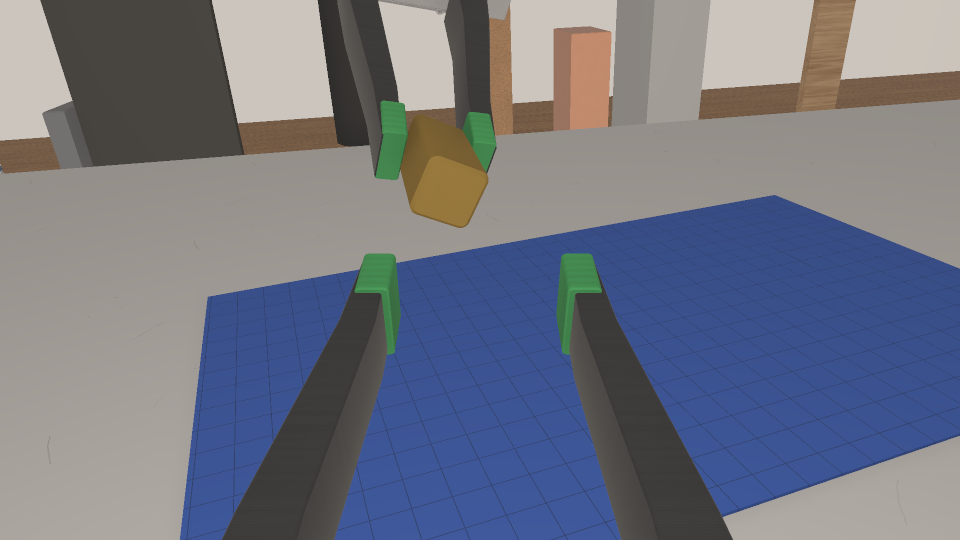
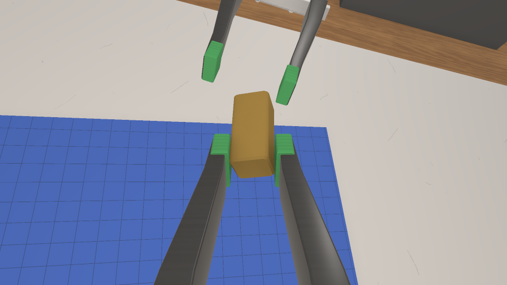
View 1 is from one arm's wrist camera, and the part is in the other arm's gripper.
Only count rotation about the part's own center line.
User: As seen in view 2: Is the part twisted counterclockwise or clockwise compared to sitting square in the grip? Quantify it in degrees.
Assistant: 14 deg counterclockwise
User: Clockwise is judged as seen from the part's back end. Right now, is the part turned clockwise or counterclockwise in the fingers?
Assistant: counterclockwise
